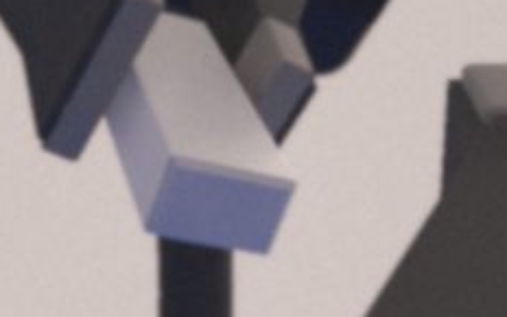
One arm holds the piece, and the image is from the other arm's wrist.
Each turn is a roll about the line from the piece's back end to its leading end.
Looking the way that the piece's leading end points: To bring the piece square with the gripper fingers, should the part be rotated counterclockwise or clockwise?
Counterclockwise
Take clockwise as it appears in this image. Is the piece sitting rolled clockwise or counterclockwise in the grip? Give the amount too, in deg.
10° counterclockwise
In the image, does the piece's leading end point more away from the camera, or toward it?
Toward
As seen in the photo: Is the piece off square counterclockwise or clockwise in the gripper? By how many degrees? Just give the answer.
10° counterclockwise
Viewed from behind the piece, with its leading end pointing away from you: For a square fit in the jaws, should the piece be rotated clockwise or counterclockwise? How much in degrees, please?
10° counterclockwise
